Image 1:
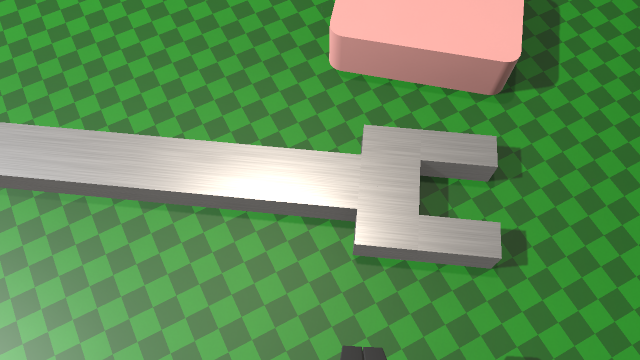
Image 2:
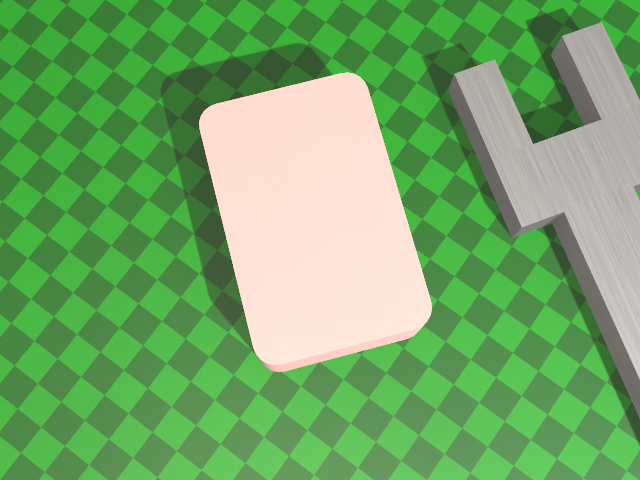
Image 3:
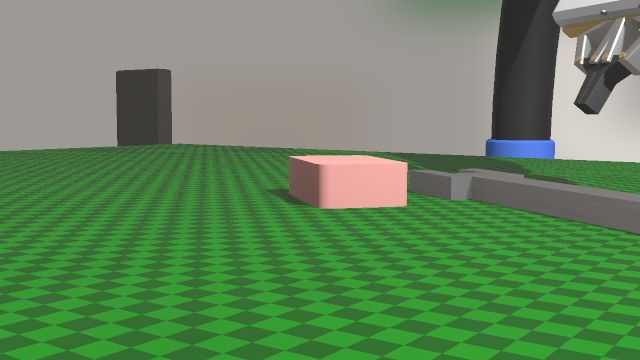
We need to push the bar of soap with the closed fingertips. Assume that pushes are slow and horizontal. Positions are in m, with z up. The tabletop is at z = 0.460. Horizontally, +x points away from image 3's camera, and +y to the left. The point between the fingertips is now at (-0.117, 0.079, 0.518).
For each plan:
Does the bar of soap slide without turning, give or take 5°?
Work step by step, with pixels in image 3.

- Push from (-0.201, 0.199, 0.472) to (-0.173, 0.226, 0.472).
Center of mass: (344, 179)
Path: (426, 188) to (375, 184)
The line of the push goes through the center of mass.
That leaves almost no lever to turn it.
Answer: Yes.
